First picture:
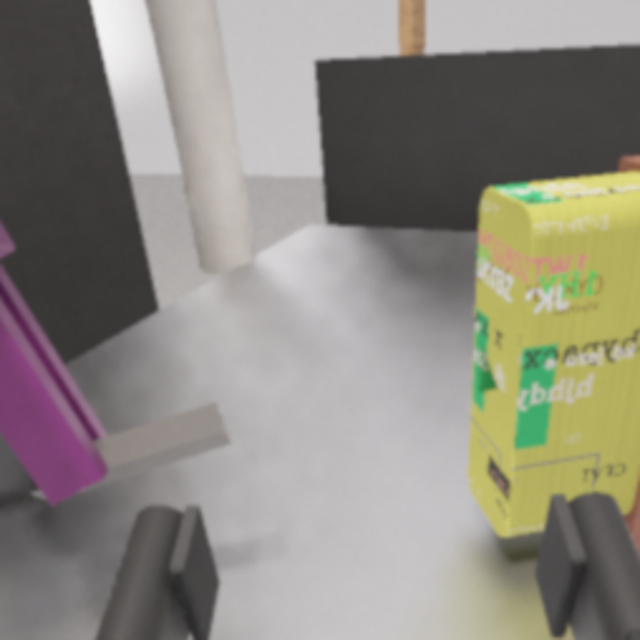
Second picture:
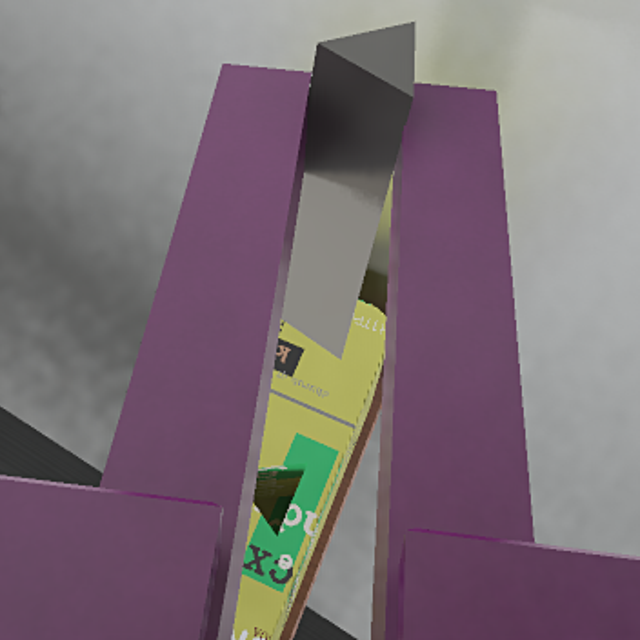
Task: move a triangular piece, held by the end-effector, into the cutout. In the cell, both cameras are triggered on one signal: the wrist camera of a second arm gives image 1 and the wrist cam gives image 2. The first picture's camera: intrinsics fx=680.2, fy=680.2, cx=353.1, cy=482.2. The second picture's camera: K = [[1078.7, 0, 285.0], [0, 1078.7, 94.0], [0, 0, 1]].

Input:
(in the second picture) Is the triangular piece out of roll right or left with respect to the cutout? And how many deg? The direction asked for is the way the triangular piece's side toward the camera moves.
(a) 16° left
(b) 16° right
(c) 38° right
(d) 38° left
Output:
b
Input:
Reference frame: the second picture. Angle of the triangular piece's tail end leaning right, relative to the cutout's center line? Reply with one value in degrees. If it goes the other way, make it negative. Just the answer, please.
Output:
3
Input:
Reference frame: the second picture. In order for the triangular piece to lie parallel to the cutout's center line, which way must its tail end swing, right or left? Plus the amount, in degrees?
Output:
3° left
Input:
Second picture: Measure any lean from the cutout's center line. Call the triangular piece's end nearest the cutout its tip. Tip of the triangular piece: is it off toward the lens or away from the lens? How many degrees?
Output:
Toward the lens, 10°
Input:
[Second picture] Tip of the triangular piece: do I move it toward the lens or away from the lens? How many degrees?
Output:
Away from the lens, 10°
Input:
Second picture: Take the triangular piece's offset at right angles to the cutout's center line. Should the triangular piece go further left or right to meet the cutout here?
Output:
left
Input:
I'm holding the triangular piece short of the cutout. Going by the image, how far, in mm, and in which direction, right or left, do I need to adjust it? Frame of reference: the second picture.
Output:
5.1 mm, left
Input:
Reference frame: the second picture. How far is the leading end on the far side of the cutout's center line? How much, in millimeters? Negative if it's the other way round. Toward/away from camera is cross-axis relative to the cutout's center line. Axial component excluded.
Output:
4.6
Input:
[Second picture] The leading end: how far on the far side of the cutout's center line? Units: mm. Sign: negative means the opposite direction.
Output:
4.6
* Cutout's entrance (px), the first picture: (486, 375)
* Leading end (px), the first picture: (224, 425)
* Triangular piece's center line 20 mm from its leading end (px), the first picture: (165, 444)
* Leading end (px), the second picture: (319, 318)
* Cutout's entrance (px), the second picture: (272, 489)
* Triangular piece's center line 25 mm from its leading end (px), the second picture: (340, 230)
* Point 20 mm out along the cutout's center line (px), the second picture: (274, 464)
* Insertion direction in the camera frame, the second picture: [-0.04, 0.58, 0.81]
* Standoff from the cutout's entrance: 89.9 mm
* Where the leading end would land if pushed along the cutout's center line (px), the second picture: (295, 473)
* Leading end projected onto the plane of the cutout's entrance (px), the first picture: (481, 386)
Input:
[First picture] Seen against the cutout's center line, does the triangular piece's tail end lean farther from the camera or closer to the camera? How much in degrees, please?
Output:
5° farther
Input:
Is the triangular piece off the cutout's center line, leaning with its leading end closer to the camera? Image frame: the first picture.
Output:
Yes
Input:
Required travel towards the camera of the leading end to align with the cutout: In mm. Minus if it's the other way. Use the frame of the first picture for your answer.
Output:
5.9
